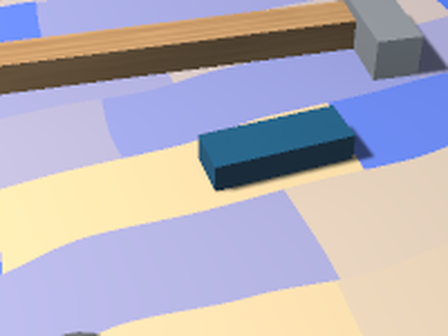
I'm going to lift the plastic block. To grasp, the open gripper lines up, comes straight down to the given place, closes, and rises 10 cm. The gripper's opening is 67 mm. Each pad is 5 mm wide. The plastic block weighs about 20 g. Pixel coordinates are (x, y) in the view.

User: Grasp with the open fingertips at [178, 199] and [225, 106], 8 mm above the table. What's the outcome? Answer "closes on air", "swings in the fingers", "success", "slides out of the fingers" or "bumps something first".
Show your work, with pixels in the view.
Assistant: Way in: clear.
The fingers overlap it by 7 mm from their tips.
They meet a corner or a slope.
That's too steep for friction to hold.
Answer: slides out of the fingers
